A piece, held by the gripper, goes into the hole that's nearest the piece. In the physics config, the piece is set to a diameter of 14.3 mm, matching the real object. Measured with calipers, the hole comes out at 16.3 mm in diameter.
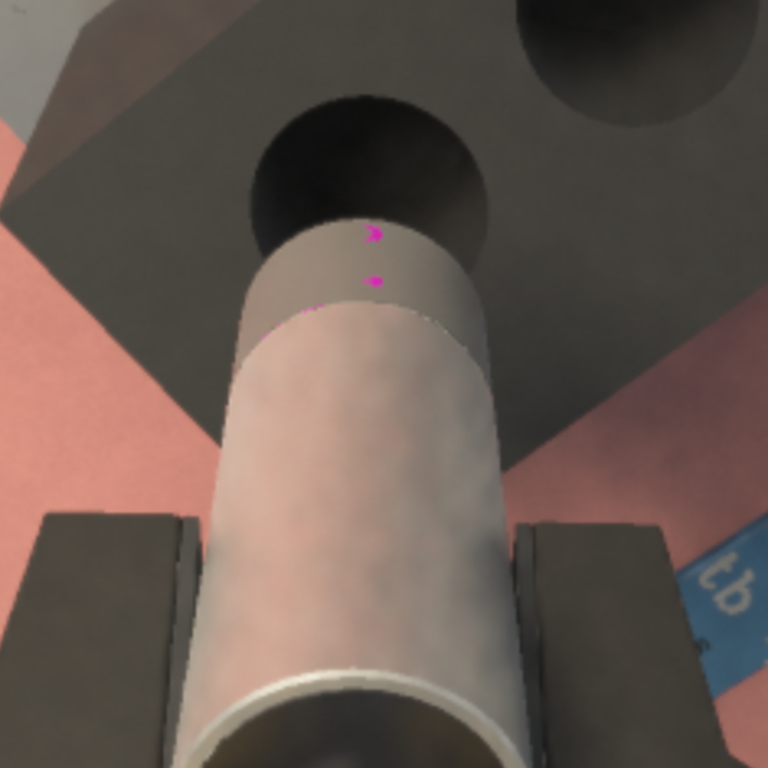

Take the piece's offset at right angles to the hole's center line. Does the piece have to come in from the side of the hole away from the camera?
No
